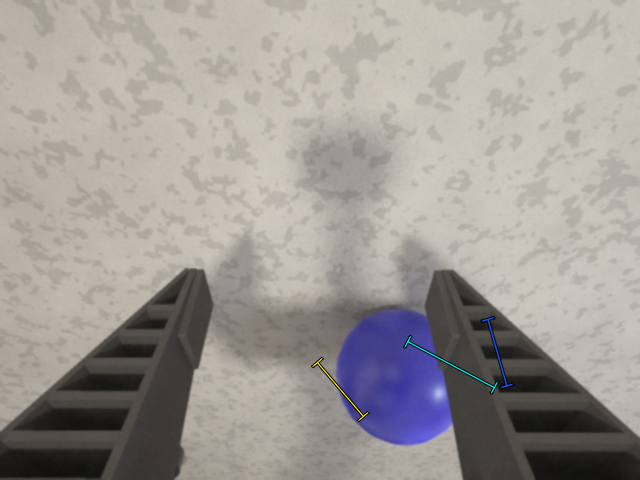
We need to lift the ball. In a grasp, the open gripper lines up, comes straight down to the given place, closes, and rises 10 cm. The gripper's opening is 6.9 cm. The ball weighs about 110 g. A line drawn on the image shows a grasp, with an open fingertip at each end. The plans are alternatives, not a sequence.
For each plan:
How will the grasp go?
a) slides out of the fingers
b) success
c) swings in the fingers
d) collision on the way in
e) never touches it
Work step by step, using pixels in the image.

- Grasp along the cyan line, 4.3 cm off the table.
Open fingertips: (407, 341) and (494, 387)
Way in: clear.
The fingers overlap it by 1.9 cm from their tips.
They meet a corner or a slope.
That's too steep for friction to hold.
Answer: a

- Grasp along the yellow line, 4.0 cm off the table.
Open fingertips: (317, 362) and (363, 416)
Way in: clear.
The fingers overlap it by 2.0 cm from their tips.
They meet a corner or a slope.
That's too steep for friction to hold.
Answer: a
